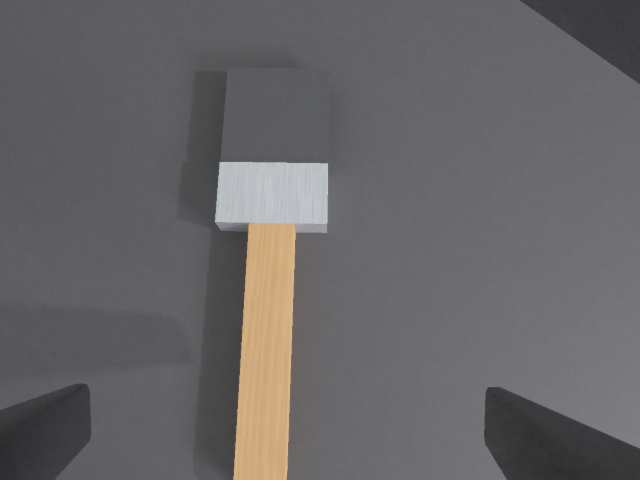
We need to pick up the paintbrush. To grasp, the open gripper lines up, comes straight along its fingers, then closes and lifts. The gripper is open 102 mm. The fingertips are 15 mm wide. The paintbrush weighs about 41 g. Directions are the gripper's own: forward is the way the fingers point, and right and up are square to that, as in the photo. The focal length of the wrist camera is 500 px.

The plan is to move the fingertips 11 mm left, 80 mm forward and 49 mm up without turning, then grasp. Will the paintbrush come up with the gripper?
Yes

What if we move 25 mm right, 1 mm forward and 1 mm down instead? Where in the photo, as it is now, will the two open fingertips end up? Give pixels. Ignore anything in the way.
[186, 413] and [579, 416]

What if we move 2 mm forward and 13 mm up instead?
[92, 358] and [483, 361]

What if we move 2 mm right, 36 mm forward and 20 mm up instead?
[145, 304] and [457, 306]

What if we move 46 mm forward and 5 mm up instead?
[151, 342] and [443, 344]
